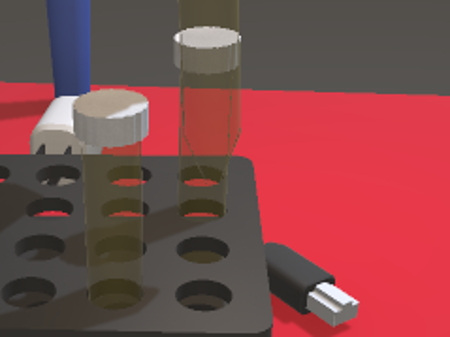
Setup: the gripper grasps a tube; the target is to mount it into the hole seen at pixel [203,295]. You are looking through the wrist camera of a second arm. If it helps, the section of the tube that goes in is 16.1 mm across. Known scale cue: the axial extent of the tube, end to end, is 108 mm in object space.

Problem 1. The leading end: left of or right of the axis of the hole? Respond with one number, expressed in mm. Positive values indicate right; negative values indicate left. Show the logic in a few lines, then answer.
Leading end at (213, 182), hole at (203, 295)
Gap along the axis ≈ 29.1 mm
Pushed straight in, it lands at (209, 267)
Its miss has a component of 4.9 px right
Scale that way ≈ 3.36 px/mm
Offset = 4.9 / 3.36 = 1.5 mm
=> +1.5
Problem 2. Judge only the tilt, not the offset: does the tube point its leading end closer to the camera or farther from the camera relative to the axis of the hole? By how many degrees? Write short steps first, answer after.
If it were straight, the tube would be seen about 63° from end-on
It's seen about 71° from end-on
Its tail end leans 71 - 63 = 8° farther from the camera, so its leading end points closer to the camera
=> 8° closer
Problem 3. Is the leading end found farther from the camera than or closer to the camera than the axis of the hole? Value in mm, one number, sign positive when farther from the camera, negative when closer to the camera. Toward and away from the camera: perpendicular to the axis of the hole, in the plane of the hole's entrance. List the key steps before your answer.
Leading end at (213, 182), hole at (203, 295)
Gap along the axis ≈ 29.1 mm
Pushed straight in, it lands at (209, 267)
Its miss has a component of 27.7 px farther from the camera
Scale that way ≈ 1.8 px/mm
Offset = 27.7 / 1.8 = 15.4 mm
=> +15.4
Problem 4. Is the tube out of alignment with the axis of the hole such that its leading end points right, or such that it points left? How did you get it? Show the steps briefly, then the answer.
Leading end at (213, 182)
30 mm back along its center line: (210, 79)
If it were straight, that would be at (217, 83)
The difference has a component of 6.7 px left
At about 3.68 px/mm, that's 6.7 / 3.68 = 1.8 mm
Its tail end leans asin(1.8 / 30) = 3° that way, so its leading end points right
=> Right
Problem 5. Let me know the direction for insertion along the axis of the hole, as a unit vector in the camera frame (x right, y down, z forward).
[0.04, 0.83, 0.55]
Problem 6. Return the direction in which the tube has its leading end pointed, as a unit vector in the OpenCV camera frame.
[0.08, 0.90, 0.44]
